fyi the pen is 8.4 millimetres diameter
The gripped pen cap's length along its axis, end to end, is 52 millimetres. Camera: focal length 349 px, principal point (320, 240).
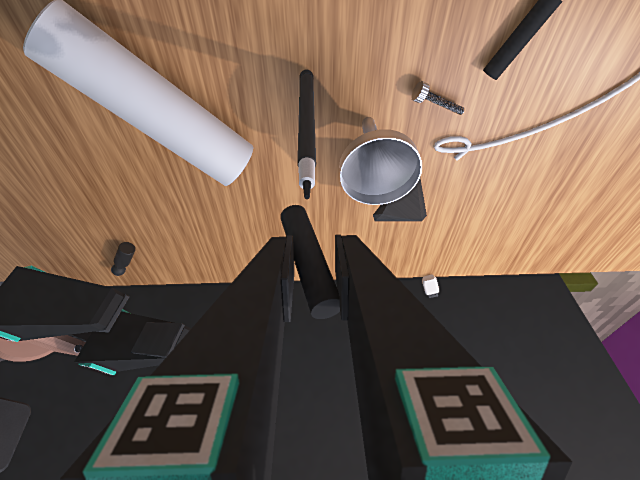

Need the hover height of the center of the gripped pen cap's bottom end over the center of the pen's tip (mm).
5.5 mm
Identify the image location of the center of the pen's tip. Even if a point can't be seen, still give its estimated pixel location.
(306, 197)
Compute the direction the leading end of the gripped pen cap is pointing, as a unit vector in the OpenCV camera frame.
[-0.29, -0.70, 0.66]
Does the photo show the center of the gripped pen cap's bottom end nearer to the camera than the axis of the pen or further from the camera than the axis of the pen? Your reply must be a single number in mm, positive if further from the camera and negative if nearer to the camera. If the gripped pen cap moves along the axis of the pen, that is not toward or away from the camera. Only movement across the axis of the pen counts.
5.9
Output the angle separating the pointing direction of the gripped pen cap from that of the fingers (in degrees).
27 deg
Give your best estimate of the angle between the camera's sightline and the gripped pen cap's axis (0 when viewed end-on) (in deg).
43 deg
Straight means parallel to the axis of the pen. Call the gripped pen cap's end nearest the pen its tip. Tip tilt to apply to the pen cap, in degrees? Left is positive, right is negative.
-15°
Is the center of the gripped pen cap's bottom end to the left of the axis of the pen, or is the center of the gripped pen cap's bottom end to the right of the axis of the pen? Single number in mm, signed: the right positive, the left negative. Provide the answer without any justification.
-6.2
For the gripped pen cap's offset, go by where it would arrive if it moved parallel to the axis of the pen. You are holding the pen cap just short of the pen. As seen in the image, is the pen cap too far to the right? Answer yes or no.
No
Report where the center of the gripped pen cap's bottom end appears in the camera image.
(293, 214)
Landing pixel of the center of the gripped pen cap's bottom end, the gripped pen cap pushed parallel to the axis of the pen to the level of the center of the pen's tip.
(293, 206)
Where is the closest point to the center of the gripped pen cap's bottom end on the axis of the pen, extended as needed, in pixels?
(307, 205)
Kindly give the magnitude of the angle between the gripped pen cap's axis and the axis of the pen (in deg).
15 deg
